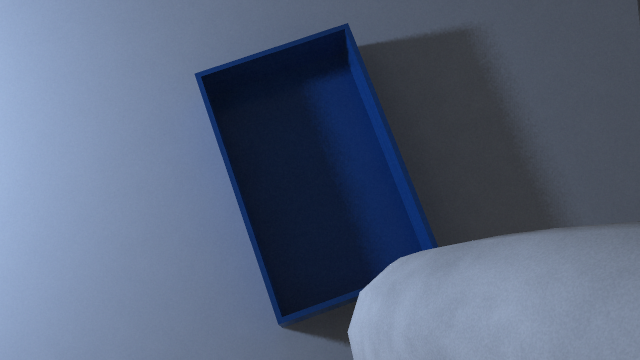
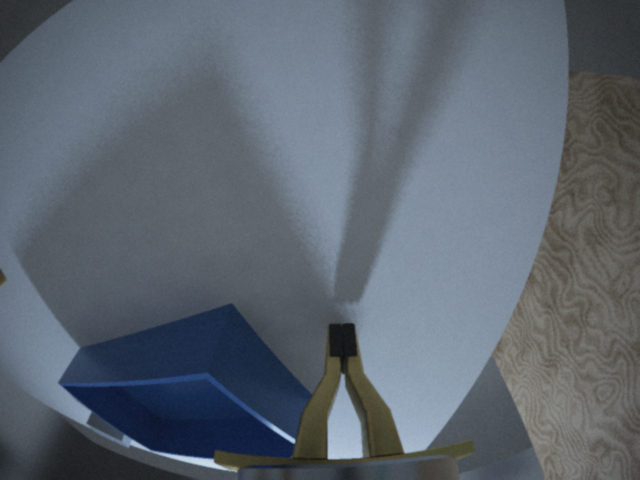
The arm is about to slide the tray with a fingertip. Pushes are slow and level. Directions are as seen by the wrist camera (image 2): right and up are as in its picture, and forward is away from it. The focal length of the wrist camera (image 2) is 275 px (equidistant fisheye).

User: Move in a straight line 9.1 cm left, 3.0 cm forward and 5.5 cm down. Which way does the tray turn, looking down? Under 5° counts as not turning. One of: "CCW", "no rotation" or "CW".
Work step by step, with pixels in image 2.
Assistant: The push goes from [340, 334] to [206, 385].
In image 2, it goes mostly left.
The center of mass is at [177, 398]. Projected to the push's height, it's at [178, 394].
The push's line passes through the center of mass.
Pushing left, through the center of mass, slides it with almost no turn.
Answer: no rotation
